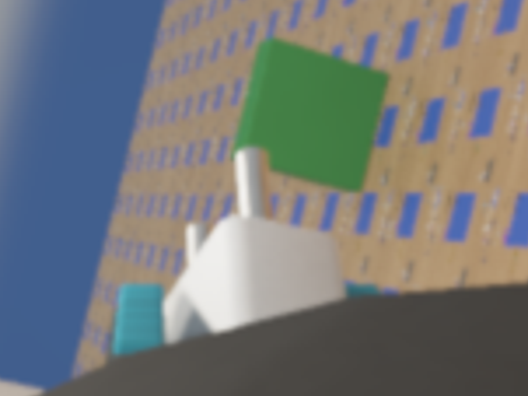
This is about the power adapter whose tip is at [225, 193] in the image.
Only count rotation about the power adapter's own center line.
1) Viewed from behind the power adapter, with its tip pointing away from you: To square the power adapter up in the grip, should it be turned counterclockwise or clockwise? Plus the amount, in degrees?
Counterclockwise, 20°
